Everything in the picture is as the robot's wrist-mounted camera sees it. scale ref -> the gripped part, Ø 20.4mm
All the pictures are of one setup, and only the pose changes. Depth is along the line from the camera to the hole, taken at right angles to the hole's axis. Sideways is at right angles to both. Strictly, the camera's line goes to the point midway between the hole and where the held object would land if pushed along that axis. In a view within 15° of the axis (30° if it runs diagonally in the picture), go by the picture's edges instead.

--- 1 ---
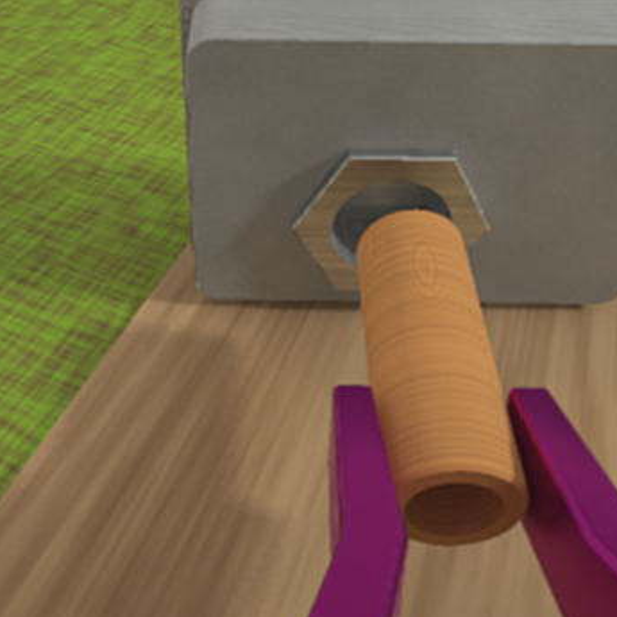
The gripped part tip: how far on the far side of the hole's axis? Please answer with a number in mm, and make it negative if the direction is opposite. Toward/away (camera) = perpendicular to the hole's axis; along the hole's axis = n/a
-6.2

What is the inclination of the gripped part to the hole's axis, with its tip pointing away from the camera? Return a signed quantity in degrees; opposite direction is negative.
1
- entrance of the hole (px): (391, 229)
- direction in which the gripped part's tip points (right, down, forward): [0.05, -0.62, 0.78]

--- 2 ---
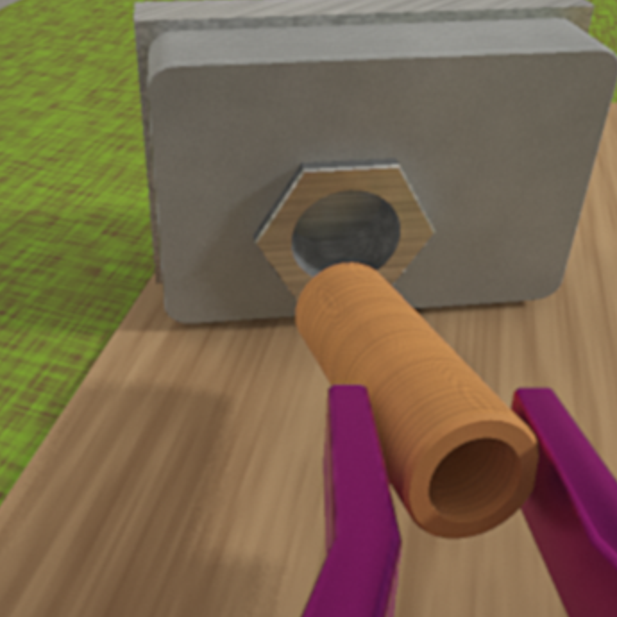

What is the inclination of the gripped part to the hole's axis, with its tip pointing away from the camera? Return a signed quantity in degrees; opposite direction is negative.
10
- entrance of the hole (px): (346, 238)
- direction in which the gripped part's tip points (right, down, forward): [-0.22, -0.32, 0.92]

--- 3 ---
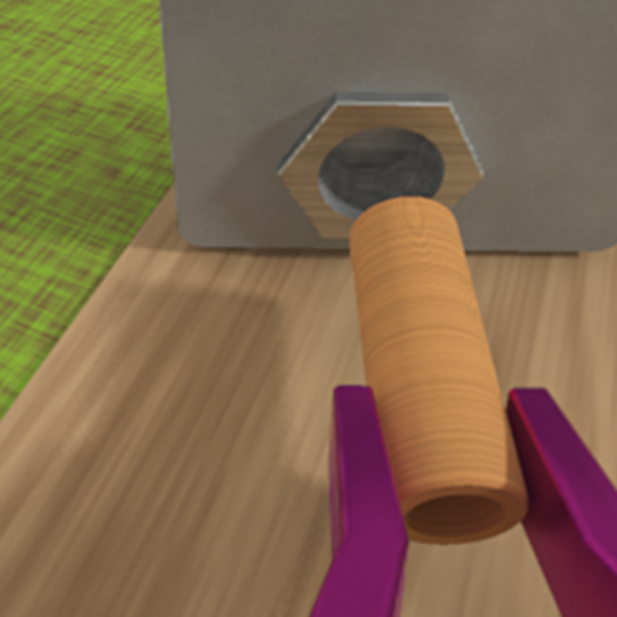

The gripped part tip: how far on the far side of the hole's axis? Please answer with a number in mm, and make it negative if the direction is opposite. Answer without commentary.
1.4

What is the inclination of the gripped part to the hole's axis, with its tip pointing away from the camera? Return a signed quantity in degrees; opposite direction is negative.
0
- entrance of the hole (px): (380, 177)
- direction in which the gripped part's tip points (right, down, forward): [0.01, -0.70, 0.71]

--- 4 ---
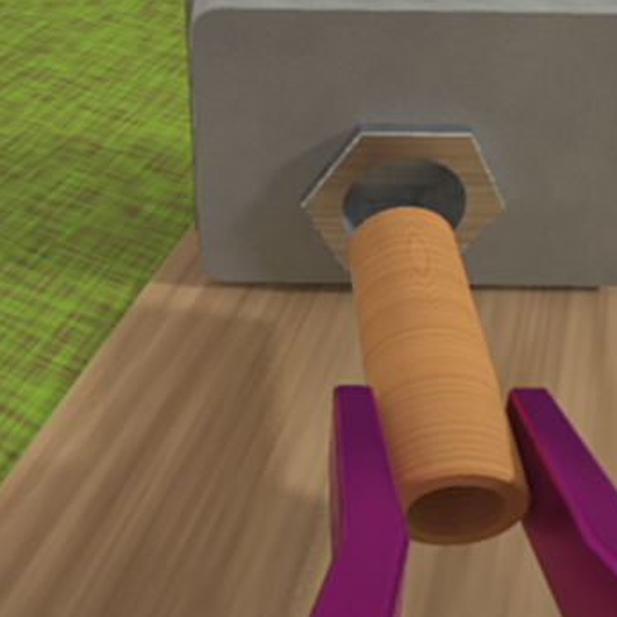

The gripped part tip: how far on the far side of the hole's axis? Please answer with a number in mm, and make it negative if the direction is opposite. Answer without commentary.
-1.2

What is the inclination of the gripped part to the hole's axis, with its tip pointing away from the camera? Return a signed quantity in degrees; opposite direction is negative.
0
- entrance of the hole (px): (403, 208)
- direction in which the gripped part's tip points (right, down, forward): [0.01, -0.64, 0.77]

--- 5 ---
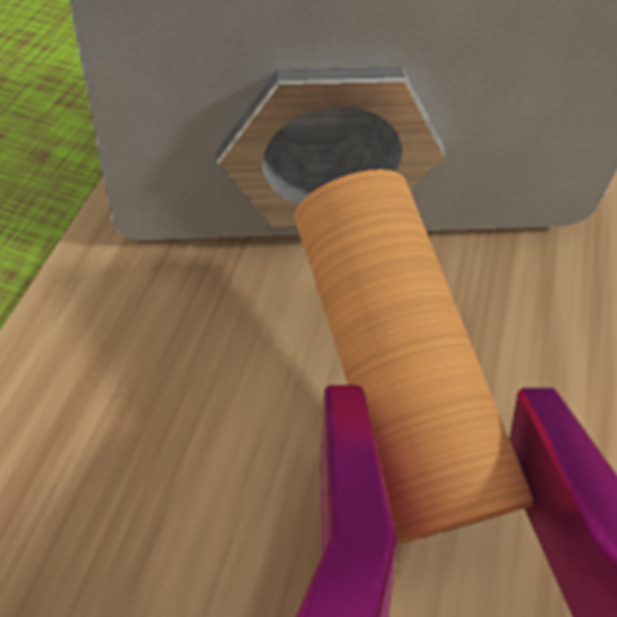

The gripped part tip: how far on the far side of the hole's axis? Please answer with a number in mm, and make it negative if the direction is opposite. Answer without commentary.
0.4

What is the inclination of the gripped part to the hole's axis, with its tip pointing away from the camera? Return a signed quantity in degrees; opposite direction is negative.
-17
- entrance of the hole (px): (332, 160)
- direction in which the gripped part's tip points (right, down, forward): [-0.25, -0.87, 0.43]

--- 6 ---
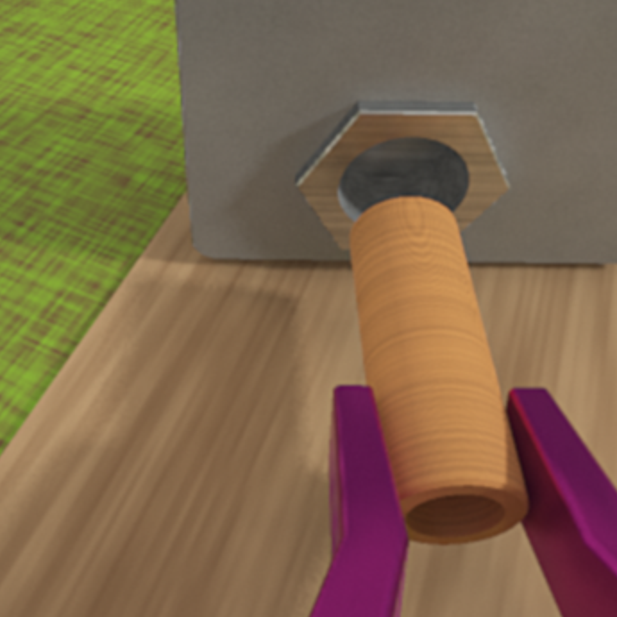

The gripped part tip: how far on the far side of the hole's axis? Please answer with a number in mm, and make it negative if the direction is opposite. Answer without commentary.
2.4

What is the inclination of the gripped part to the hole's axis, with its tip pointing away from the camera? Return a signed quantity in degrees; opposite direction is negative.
0
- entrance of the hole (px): (403, 188)
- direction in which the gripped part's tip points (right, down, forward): [0.01, -0.70, 0.71]

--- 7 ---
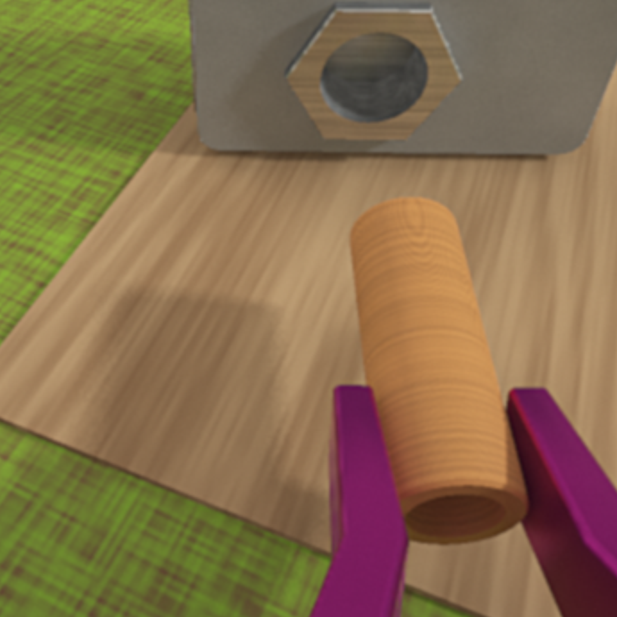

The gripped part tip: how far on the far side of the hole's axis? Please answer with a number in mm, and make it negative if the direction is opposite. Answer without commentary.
0.0

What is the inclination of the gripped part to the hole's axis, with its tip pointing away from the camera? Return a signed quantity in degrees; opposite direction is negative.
0
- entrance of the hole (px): (373, 79)
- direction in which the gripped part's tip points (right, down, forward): [0.01, -0.70, 0.71]

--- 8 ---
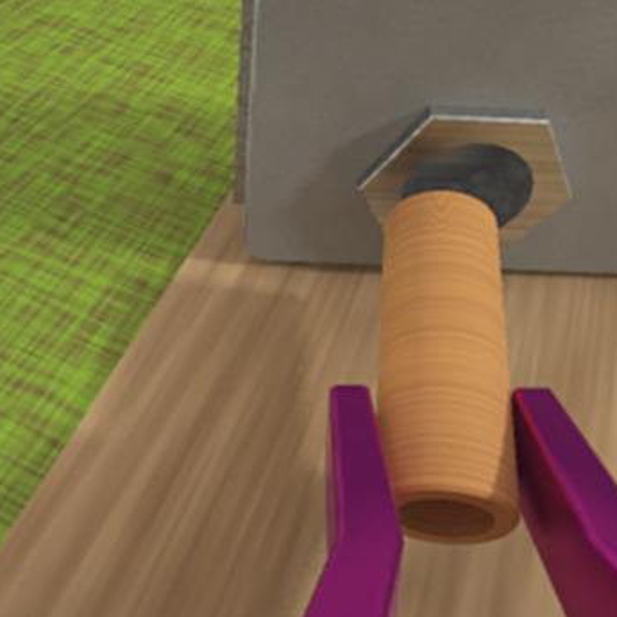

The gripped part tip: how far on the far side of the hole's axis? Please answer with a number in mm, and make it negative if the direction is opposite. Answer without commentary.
-2.4

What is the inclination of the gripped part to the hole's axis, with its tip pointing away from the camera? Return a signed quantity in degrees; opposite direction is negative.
-1
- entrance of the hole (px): (466, 194)
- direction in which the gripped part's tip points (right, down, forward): [0.15, -0.74, 0.66]
